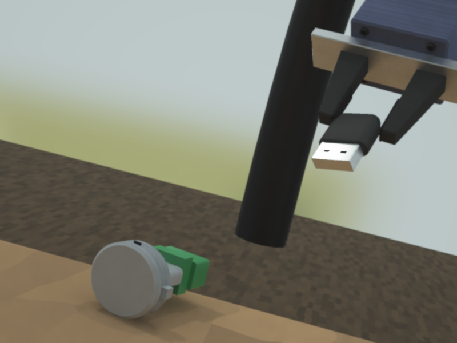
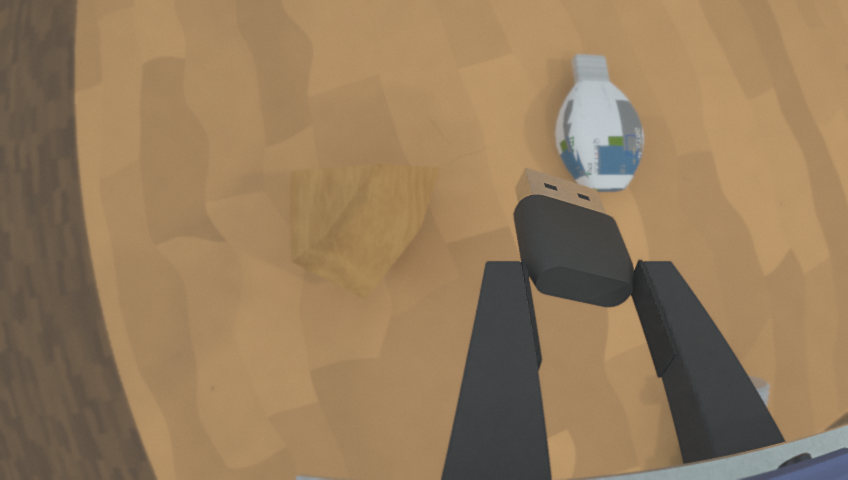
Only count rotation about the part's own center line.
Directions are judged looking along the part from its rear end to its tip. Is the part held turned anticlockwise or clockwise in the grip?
clockwise
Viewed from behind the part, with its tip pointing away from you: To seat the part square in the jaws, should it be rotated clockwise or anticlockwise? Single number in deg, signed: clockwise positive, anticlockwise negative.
-17.3
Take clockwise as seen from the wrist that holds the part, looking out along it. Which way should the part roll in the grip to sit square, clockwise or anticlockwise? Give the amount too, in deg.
17.3 degrees anticlockwise
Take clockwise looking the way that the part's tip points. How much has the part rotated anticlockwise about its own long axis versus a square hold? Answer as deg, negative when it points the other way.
-17.3
